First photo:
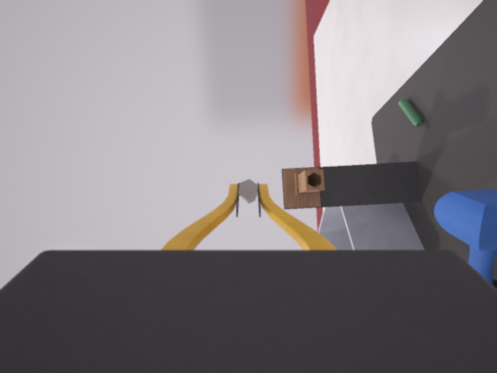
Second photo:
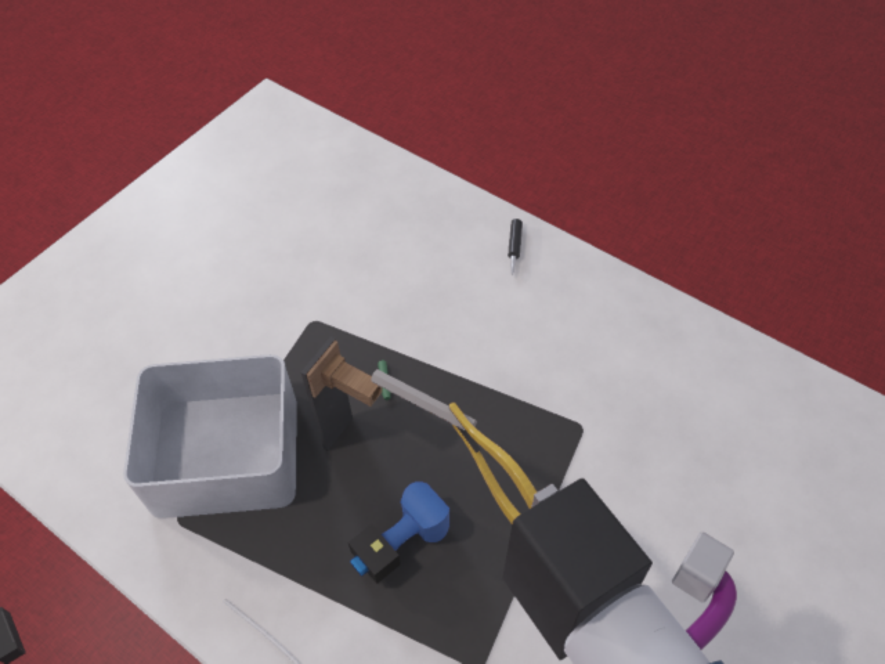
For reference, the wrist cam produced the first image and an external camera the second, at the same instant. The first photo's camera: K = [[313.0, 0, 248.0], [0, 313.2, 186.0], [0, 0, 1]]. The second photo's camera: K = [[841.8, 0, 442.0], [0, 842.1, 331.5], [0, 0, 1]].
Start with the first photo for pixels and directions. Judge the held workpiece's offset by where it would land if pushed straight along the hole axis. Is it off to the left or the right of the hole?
left
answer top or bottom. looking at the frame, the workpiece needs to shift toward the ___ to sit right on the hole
top
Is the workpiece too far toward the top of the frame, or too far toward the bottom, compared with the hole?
Too far toward the bottom
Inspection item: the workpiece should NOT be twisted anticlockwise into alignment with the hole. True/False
False
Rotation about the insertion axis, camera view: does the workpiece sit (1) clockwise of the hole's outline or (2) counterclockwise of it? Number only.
1
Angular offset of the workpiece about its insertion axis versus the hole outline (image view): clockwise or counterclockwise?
clockwise
